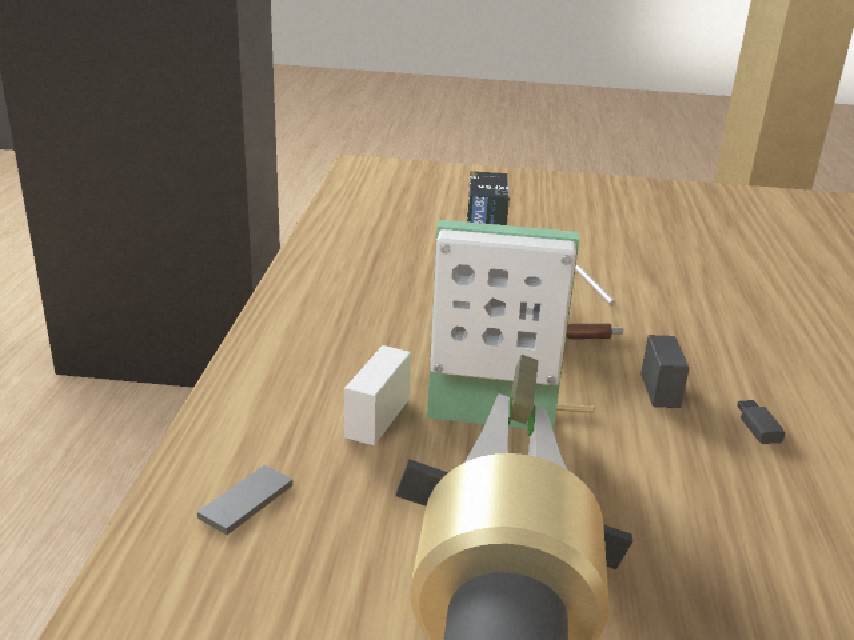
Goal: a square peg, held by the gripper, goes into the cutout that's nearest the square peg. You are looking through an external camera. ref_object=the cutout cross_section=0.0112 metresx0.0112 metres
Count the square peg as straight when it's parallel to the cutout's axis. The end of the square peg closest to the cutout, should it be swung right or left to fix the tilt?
It should be swung left.
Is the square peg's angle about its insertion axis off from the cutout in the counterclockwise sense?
No.
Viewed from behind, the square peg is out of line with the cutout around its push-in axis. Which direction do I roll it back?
Counterclockwise
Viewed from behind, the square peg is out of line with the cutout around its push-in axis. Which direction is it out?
Clockwise
